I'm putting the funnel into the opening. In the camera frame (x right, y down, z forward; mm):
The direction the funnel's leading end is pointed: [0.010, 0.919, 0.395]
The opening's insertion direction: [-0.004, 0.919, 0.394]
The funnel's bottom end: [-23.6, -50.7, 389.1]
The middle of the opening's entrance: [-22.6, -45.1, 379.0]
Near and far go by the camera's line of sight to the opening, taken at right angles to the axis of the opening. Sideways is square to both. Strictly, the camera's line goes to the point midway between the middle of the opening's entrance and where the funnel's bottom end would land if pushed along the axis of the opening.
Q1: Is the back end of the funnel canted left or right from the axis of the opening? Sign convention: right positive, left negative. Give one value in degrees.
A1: -1
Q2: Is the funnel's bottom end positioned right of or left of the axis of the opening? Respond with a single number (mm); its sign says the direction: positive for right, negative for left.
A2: 0
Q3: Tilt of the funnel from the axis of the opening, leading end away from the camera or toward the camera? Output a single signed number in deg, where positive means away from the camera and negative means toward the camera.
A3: 0
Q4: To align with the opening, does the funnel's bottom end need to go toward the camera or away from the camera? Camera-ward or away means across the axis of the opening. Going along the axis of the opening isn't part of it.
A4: Toward
